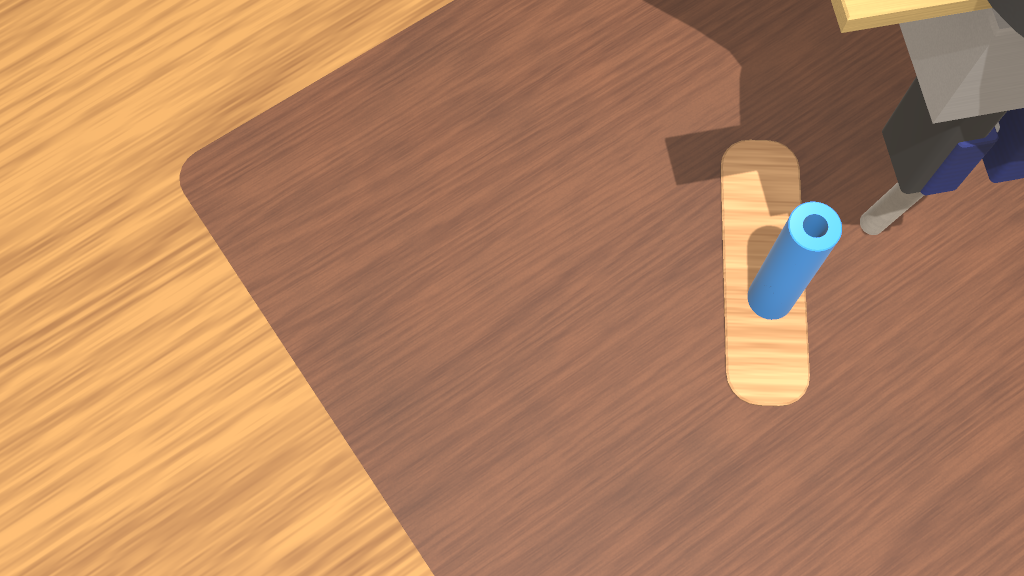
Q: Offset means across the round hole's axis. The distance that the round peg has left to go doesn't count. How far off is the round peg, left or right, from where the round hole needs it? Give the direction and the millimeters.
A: 18.1 mm right

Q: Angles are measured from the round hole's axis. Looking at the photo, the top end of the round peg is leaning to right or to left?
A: right
